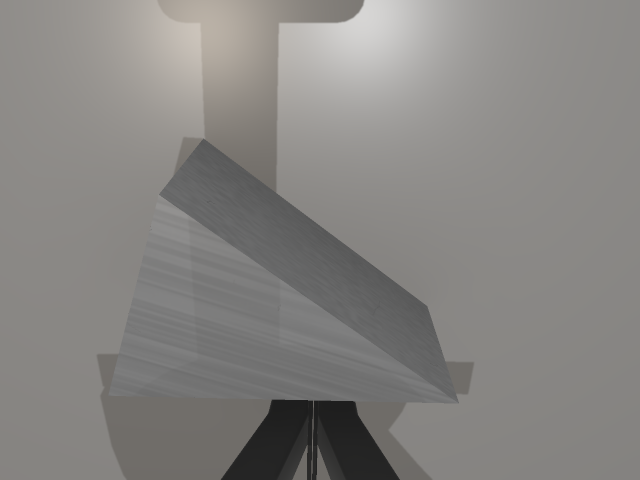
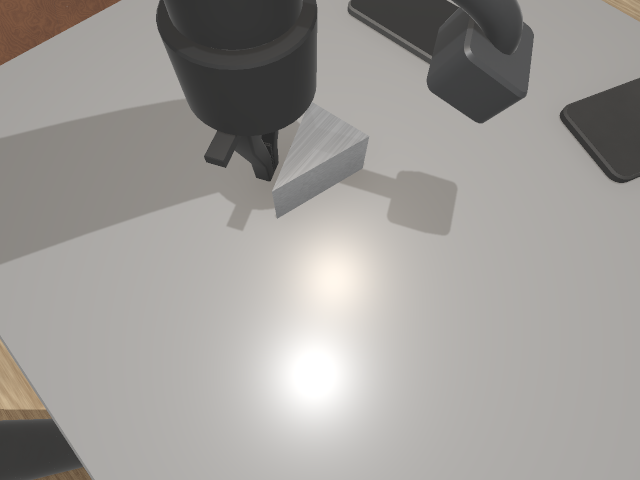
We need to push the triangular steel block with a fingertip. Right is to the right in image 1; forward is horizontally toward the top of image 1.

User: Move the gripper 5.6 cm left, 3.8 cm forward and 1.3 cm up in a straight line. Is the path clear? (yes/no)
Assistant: no
